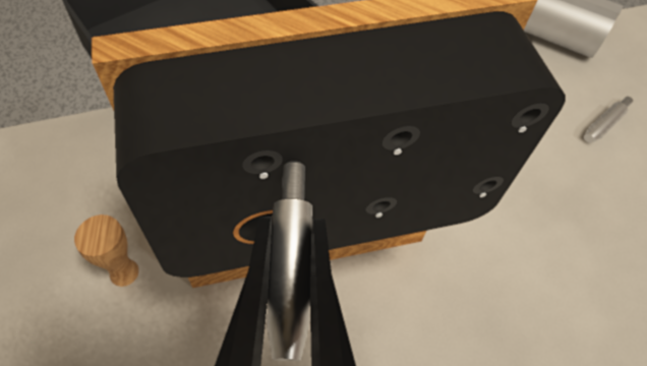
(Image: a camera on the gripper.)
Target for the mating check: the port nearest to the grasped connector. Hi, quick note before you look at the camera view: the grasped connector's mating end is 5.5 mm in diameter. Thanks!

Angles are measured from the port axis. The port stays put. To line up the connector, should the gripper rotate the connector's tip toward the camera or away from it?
Rotate the tip 7° away from the camera.
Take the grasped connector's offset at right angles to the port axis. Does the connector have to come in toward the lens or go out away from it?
in
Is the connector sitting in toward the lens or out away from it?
out
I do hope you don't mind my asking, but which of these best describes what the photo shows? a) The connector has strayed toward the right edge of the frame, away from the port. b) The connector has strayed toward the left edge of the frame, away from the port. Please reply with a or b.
a
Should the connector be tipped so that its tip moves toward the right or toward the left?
Its tip should move toward the left.
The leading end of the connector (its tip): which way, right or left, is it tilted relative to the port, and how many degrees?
Right, 15°
